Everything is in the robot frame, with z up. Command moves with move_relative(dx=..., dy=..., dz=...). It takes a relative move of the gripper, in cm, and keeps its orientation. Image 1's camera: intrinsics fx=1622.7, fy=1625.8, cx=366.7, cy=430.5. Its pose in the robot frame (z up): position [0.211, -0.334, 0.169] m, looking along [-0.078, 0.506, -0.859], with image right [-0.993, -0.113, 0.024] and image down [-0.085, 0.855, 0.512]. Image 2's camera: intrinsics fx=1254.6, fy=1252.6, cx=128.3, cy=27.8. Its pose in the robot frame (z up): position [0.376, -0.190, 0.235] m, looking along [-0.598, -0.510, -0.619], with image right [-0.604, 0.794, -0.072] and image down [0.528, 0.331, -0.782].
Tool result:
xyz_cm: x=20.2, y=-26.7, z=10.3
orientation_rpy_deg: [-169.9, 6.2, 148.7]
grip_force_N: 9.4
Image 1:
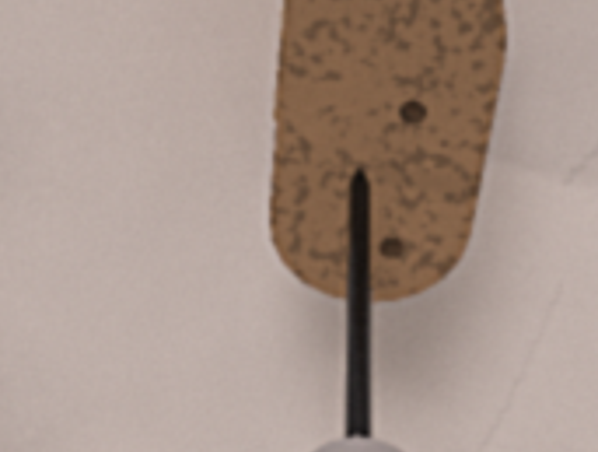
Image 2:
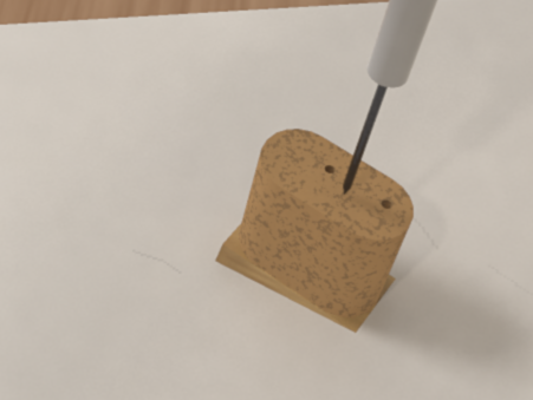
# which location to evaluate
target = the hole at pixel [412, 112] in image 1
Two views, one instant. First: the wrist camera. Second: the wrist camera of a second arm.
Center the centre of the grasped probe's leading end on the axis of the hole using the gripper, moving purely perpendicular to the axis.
move_relative(dx=-0.4, dy=-0.6, dz=0.1)
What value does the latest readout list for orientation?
[-169.9, 6.2, 148.7]
